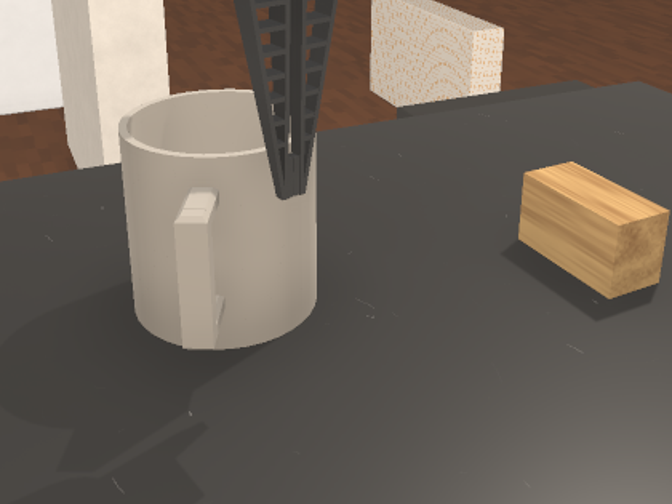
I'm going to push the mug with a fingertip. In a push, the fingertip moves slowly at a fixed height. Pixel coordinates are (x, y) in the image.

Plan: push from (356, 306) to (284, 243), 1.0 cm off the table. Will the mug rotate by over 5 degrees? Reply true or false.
true
